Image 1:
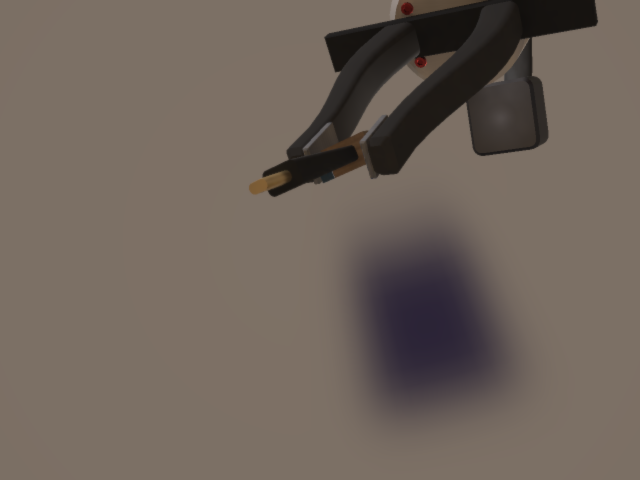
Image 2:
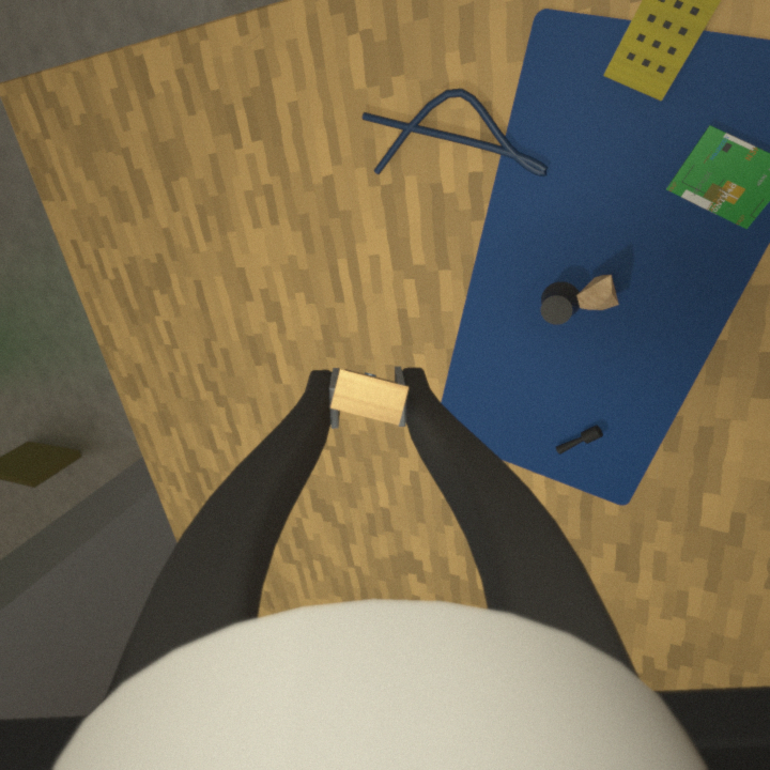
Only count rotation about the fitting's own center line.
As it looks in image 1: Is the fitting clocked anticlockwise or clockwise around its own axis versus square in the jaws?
Anticlockwise
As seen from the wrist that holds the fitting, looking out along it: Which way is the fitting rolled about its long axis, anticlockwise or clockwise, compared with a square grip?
Clockwise
